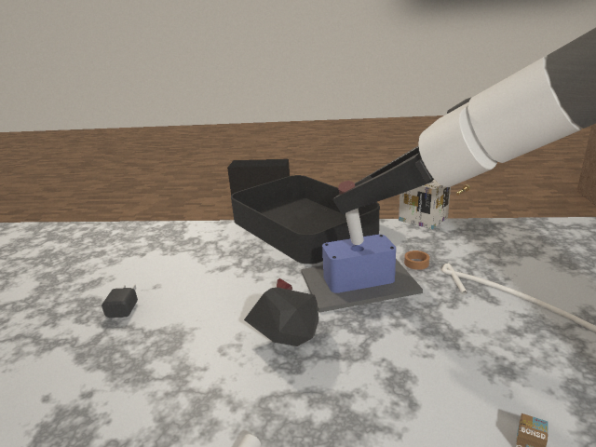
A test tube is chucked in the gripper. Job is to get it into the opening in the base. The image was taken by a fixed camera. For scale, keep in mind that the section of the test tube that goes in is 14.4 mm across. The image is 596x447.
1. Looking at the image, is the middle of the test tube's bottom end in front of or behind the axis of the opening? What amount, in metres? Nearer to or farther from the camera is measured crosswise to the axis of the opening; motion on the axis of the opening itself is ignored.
Unclear from this view: probably between 0.009 m in front and 0.002 m behind. A closer look or another angle would help.

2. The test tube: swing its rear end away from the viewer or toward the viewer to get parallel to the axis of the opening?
Away

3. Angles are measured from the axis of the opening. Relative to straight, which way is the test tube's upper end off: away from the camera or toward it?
Its upper end is off toward the camera.

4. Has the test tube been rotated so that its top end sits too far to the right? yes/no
no

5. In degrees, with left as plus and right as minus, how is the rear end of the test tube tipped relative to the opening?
+8°

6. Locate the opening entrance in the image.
(357, 248)

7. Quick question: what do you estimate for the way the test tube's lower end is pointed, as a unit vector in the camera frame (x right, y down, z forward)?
[0.23, 0.71, 0.67]

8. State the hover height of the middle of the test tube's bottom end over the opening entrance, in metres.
0.010

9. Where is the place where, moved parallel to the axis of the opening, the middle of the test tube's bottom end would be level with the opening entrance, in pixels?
(357, 248)

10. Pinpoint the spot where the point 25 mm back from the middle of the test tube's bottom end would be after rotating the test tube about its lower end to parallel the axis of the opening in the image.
(357, 221)
